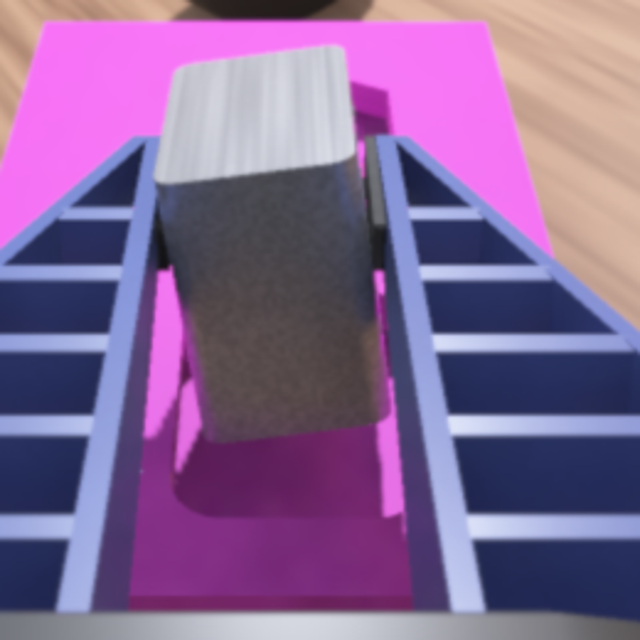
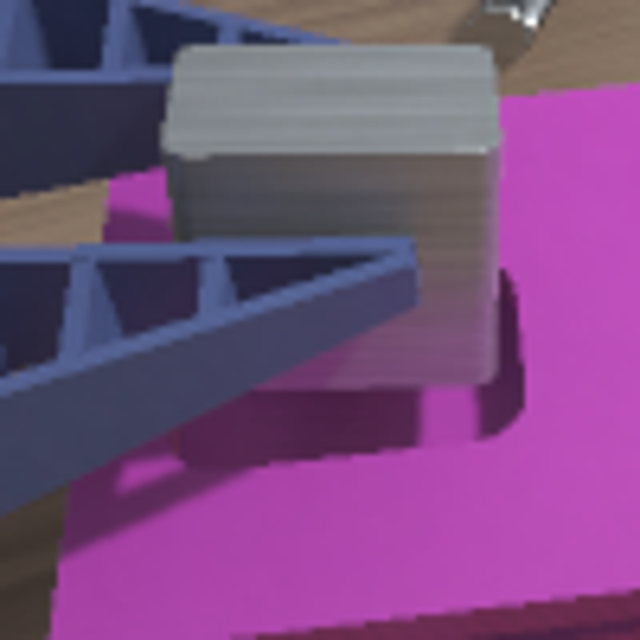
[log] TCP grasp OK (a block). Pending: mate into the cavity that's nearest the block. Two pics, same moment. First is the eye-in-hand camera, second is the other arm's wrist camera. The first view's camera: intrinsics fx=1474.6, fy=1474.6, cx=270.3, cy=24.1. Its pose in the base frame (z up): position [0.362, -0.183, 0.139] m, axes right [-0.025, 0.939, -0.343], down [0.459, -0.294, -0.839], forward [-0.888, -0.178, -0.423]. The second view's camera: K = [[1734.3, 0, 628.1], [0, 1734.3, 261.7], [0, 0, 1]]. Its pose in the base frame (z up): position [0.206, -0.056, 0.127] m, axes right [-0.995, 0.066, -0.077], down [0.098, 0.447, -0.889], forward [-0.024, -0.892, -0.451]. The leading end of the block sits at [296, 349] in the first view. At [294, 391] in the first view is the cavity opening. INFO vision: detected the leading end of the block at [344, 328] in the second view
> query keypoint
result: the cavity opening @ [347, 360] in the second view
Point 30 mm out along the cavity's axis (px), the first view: [296, 163]
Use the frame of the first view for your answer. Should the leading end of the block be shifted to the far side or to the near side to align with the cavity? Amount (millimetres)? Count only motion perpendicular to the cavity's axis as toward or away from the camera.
Near side, 0.6 mm
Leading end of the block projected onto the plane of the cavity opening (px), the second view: [352, 360]
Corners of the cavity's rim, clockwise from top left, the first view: [186, 287], [398, 287], [427, 518], [166, 518]
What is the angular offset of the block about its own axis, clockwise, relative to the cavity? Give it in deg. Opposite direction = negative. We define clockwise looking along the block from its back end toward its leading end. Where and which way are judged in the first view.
0
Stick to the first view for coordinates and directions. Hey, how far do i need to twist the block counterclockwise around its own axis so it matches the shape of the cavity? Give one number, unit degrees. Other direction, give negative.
0
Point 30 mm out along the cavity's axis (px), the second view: [298, 161]
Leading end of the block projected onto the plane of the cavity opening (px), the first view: [295, 387]
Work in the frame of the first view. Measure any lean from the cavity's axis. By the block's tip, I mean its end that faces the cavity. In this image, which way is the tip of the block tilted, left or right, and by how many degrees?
Right, 9 degrees
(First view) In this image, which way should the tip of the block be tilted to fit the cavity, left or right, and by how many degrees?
Left, 9 degrees
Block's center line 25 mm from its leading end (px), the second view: [336, 133]
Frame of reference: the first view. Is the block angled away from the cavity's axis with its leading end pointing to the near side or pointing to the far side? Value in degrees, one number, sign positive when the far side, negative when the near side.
-7
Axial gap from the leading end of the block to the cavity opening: 5.4 mm
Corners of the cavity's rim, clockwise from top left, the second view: [180, 291], [513, 255], [530, 435], [164, 477]
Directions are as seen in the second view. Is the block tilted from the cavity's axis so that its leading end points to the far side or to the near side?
Near side
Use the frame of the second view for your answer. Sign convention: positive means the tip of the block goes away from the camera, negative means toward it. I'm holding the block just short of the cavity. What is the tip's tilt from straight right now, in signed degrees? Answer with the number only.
-7
